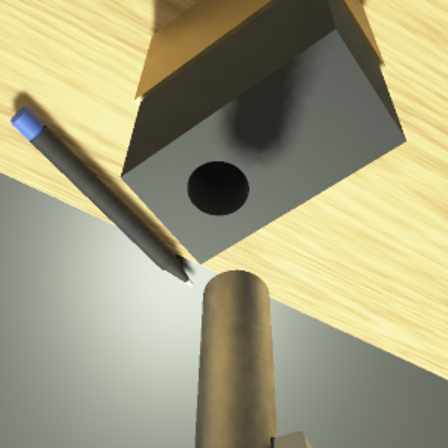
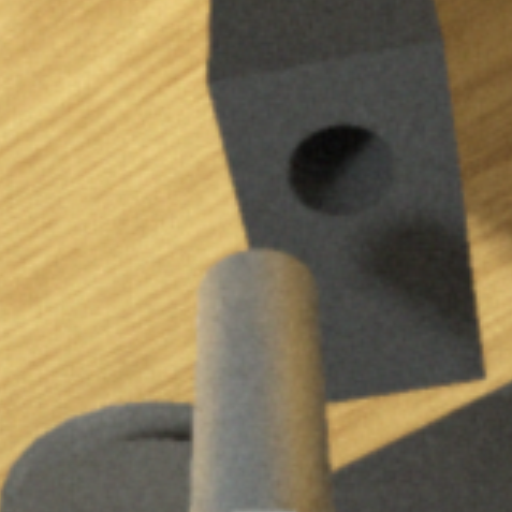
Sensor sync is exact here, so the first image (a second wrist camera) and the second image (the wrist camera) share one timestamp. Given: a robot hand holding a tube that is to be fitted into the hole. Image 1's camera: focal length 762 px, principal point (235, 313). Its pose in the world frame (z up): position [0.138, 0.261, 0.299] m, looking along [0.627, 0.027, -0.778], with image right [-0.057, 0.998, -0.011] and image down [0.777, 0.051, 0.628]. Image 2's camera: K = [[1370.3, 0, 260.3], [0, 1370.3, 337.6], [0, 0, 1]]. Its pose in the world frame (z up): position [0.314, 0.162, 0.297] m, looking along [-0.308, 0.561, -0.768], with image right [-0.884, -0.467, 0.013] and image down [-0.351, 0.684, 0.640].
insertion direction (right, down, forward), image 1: [0.01, -0.63, 0.78]
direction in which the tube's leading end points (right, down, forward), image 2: [-0.01, -0.65, 0.76]
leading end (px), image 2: (258, 297)
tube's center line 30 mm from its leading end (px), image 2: (261, 448)

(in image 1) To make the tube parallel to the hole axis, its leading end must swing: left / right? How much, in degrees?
right, 1°

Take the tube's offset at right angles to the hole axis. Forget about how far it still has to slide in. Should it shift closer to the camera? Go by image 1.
Yes

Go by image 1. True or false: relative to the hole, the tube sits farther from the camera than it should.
True
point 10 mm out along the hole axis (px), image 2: (345, 206)

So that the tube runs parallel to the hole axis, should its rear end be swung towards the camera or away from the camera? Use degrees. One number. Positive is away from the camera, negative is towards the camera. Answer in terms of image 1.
0
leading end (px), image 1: (236, 297)
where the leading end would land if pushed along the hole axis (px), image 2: (255, 170)
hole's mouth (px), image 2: (341, 171)
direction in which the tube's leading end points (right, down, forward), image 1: [0.00, -0.62, 0.78]
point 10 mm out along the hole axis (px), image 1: (217, 207)
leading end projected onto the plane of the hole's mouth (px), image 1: (237, 227)
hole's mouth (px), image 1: (218, 189)

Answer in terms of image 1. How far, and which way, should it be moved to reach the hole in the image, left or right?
5.9 mm left

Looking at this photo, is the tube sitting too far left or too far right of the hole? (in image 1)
It's sitting too far right.
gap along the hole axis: 32.8 mm
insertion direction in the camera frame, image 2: [-0.01, -0.64, 0.77]
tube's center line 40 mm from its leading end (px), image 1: (236, 410)

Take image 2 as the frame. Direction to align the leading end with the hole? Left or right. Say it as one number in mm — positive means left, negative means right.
-13.6

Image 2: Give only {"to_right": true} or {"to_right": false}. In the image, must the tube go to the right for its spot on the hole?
{"to_right": true}
